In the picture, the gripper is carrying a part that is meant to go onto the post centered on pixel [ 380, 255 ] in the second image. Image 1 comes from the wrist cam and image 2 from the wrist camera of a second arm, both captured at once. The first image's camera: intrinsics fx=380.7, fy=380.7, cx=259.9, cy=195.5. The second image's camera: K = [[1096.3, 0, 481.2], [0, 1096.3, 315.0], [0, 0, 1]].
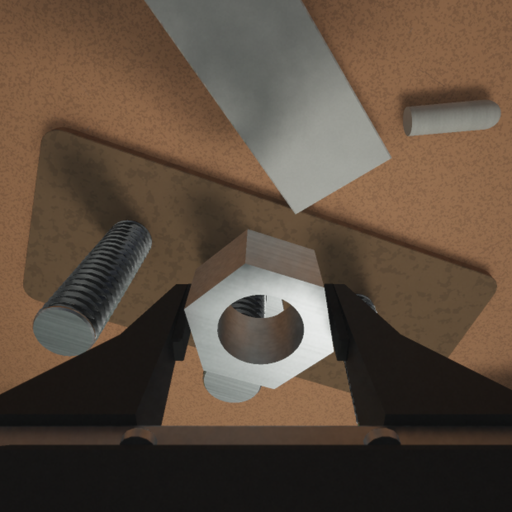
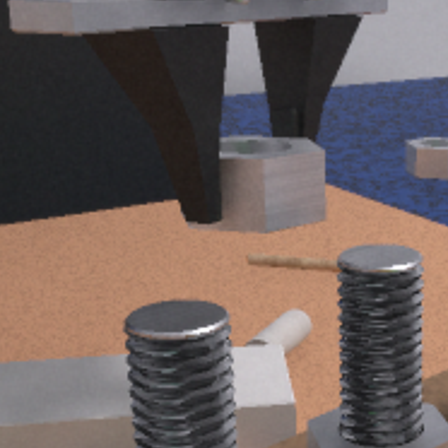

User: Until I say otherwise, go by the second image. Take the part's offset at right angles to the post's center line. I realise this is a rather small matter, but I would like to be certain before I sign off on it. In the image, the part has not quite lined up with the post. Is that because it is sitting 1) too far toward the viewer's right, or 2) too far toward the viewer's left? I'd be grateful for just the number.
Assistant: 2
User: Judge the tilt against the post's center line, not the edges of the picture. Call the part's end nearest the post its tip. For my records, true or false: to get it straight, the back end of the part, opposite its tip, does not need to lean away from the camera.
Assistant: True
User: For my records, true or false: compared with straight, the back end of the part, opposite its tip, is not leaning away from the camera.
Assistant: False
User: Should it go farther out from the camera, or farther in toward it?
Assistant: Farther in toward the camera, 26.3 mm.
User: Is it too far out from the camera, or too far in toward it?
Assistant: Too far out from the camera, 26.3 mm.
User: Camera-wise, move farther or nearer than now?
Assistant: Nearer
